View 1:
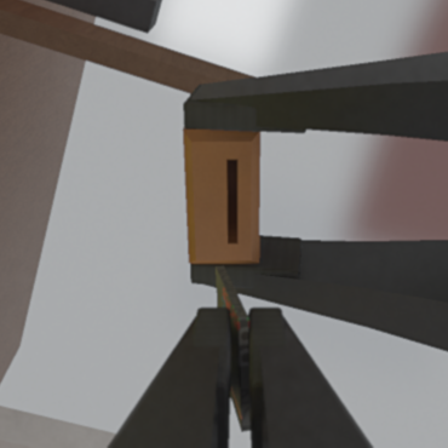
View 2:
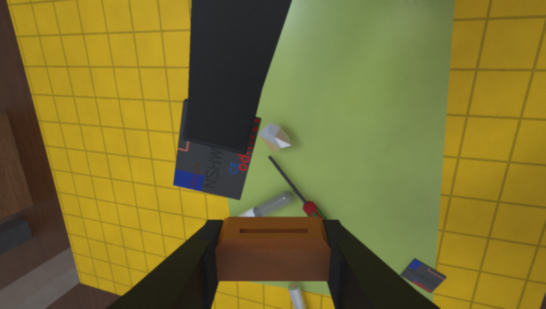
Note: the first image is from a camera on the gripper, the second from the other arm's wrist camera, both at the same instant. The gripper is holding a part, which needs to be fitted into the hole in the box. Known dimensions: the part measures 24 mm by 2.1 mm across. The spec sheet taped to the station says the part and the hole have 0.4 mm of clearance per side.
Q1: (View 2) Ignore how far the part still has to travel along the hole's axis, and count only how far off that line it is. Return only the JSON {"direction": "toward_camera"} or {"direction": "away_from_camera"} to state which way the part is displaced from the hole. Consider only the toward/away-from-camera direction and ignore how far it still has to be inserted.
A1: {"direction": "away_from_camera"}
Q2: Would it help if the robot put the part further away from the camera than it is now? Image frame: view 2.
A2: No
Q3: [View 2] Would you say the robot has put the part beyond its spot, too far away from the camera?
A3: Yes
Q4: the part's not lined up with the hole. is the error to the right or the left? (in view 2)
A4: to the left
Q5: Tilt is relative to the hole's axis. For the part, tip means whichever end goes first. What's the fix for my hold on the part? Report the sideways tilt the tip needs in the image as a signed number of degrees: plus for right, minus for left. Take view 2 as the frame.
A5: 13°
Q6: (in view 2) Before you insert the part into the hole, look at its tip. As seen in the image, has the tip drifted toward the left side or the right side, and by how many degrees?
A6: The left side, 13 degrees
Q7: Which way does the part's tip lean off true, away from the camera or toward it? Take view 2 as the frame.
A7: Away
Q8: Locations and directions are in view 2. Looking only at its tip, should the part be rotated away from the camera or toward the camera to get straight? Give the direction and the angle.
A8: Toward the camera, 12°
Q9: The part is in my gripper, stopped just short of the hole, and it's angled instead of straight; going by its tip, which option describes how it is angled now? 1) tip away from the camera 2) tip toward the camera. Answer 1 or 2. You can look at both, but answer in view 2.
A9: 1
